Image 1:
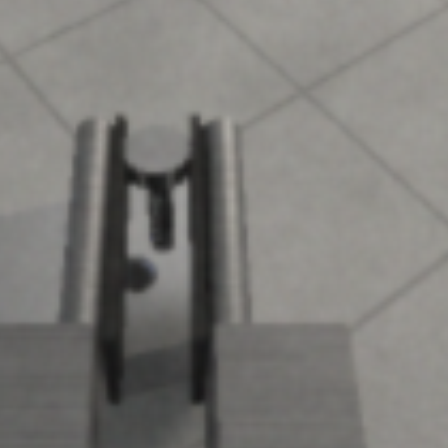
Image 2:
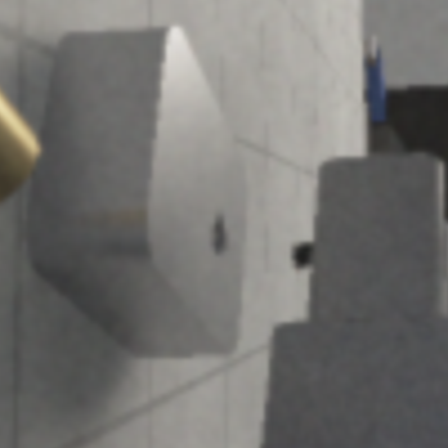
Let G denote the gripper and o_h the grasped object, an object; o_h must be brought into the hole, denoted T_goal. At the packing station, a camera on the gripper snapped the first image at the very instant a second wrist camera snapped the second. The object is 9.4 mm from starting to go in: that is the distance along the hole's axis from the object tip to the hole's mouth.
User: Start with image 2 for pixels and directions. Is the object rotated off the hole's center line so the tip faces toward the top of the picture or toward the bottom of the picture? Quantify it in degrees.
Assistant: Unclear from this view: somewhere between 10° up and 26° down. I'd look again from closer, or from another side.

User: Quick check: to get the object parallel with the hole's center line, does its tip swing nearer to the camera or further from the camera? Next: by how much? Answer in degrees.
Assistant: Unclear from this view: somewhere between 25° nearer and 11° further. A closer look or another angle would help.

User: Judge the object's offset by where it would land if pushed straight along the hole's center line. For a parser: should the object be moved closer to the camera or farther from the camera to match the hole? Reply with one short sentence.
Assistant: It should be moved closer to the camera.

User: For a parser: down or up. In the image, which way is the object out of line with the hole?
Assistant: down

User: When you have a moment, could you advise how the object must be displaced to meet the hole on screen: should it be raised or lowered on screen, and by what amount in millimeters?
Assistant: Raised, 3 mm
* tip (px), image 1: [163, 243]
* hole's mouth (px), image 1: [136, 274]
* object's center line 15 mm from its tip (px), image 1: [158, 174]
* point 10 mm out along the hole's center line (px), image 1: [134, 239]
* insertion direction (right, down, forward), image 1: [0.00, 0.71, 0.71]
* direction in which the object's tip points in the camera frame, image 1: [0.04, 0.79, 0.62]
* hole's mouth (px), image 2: [219, 238]
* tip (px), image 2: [293, 257]
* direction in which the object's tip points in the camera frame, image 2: [-0.99, 0.16, -0.01]
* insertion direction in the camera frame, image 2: [-1.00, 0.05, 0.05]
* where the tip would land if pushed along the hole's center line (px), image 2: [225, 260]
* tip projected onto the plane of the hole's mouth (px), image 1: [163, 276]

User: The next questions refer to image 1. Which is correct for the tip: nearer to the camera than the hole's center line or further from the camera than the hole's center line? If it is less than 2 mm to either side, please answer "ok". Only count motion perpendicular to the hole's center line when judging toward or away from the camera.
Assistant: ok
